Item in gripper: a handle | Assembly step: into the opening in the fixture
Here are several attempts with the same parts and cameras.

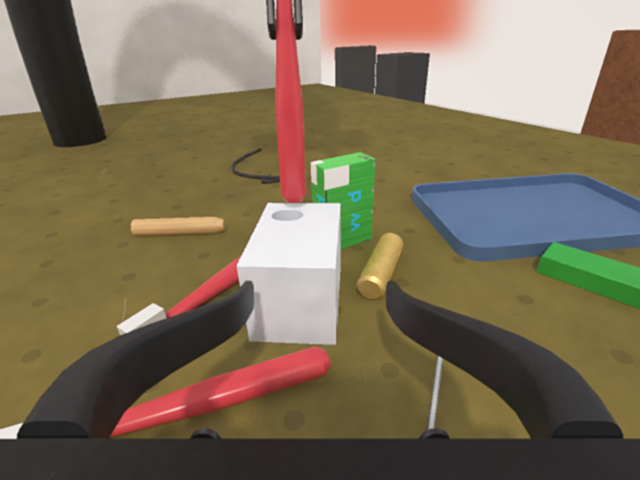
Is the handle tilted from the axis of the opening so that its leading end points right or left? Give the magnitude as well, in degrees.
left, 1°

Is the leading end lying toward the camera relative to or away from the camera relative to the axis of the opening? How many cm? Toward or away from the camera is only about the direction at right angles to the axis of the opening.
away, 0.88 cm

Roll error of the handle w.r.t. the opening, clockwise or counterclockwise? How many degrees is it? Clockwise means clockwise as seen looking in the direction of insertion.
counterclockwise, 9°
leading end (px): (293, 200)
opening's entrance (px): (287, 215)

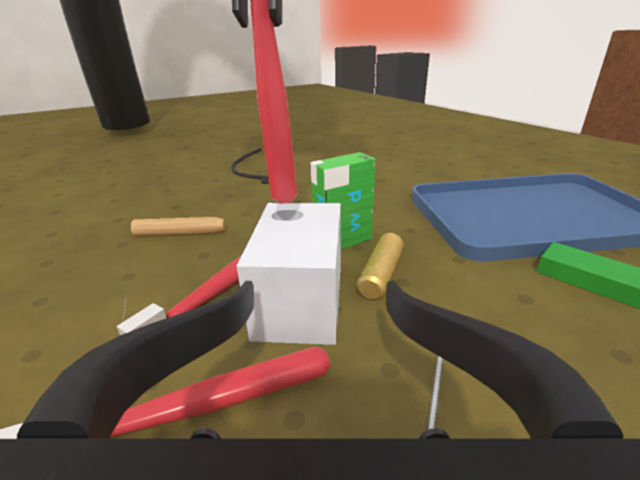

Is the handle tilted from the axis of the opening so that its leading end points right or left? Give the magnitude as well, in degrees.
right, 2°

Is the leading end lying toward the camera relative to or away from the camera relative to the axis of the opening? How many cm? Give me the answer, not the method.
toward, 0.33 cm

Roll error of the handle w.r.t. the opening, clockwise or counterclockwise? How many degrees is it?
counterclockwise, 30°
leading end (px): (285, 201)
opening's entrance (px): (287, 215)

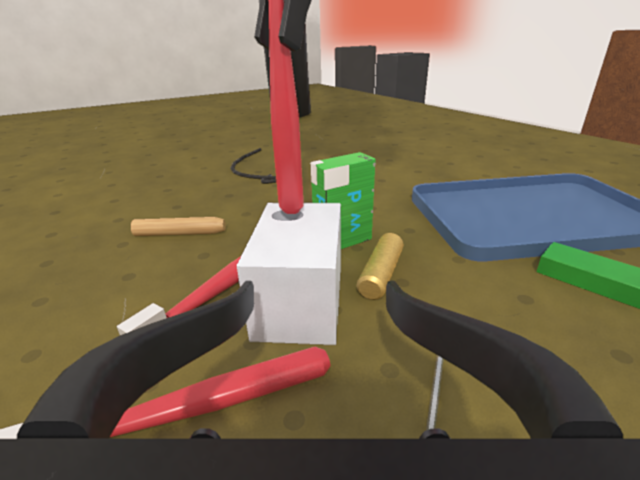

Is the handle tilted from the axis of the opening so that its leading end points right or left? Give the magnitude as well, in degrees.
0°

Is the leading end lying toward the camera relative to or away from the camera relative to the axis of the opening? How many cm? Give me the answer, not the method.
away, 0.41 cm

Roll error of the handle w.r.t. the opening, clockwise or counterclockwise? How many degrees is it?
clockwise, 2°
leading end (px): (291, 211)
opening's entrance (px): (287, 215)

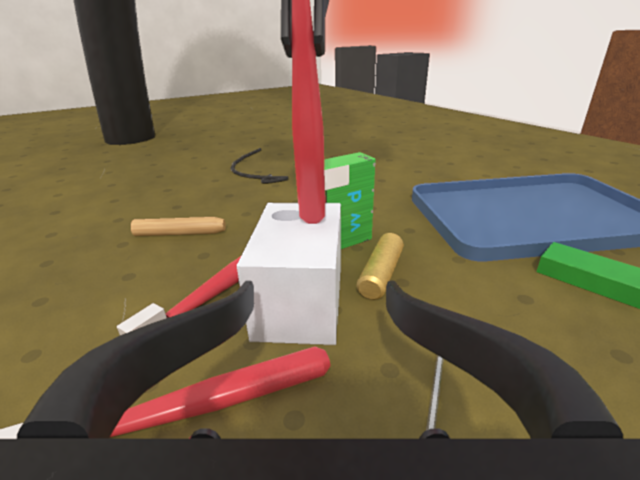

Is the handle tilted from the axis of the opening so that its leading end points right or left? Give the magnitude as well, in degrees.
right, 1°

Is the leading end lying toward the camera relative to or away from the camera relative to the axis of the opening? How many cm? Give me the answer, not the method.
toward, 1.04 cm

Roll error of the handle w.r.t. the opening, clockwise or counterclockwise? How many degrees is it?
0°
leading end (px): (312, 220)
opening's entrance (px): (287, 215)

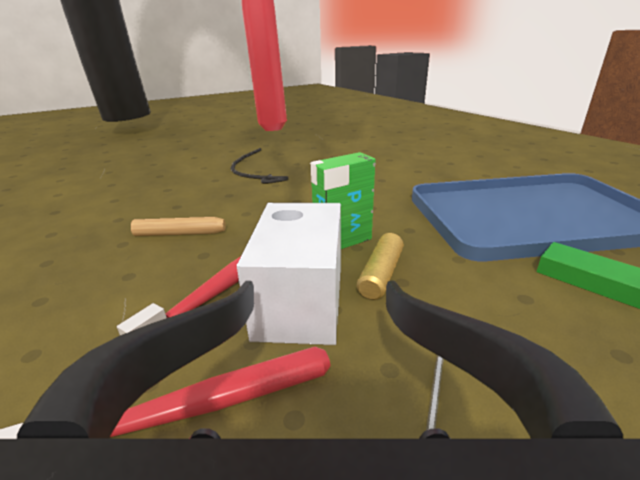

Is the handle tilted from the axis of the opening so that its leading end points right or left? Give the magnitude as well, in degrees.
right, 2°

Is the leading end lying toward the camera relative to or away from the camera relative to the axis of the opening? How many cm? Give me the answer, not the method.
toward, 0.09 cm

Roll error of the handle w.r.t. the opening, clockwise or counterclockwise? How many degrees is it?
0°
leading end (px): (273, 129)
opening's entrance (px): (287, 215)

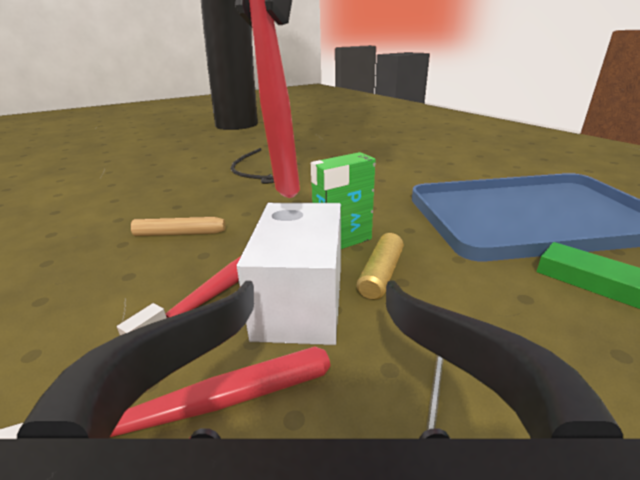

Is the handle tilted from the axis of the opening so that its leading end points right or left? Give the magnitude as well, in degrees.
right, 3°

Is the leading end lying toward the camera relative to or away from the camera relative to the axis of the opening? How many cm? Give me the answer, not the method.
toward, 0.13 cm

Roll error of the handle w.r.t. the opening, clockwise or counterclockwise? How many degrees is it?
clockwise, 32°
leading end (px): (288, 193)
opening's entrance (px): (287, 215)

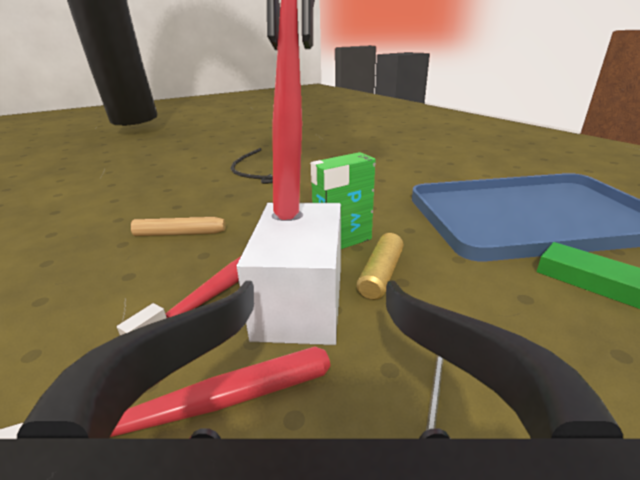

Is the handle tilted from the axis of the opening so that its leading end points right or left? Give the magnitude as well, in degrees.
left, 5°

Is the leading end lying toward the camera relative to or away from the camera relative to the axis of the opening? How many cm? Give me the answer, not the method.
toward, 0.50 cm

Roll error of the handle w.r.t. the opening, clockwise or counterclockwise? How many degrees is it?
counterclockwise, 22°
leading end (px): (286, 217)
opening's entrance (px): (287, 215)

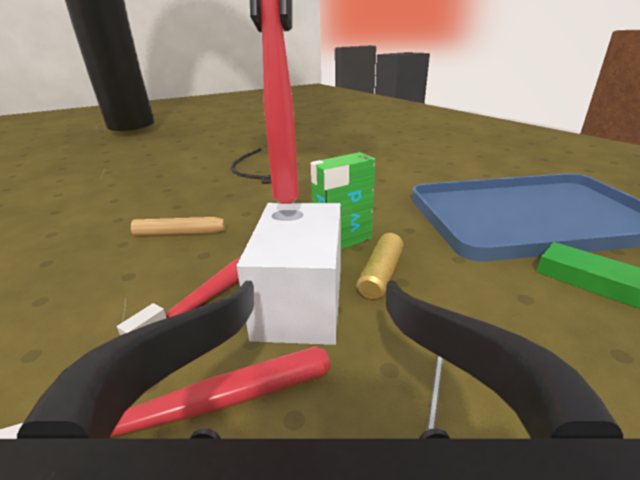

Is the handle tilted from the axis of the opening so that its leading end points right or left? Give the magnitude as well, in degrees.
0°

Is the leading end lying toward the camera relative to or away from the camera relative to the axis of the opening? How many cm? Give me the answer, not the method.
0.00 cm

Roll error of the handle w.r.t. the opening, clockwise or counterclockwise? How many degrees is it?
0°
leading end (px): (286, 201)
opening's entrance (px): (287, 215)
